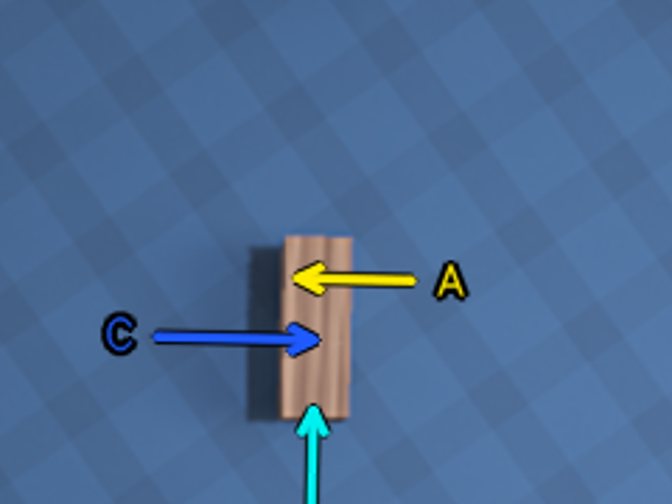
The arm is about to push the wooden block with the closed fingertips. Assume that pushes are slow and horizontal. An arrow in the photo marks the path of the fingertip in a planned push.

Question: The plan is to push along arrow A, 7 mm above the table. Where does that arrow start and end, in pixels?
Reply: From [411, 280] to [298, 278]

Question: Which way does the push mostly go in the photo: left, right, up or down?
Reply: left

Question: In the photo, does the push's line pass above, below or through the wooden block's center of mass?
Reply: Above it

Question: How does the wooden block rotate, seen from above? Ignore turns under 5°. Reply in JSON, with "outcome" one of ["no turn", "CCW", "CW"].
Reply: {"outcome": "CCW"}
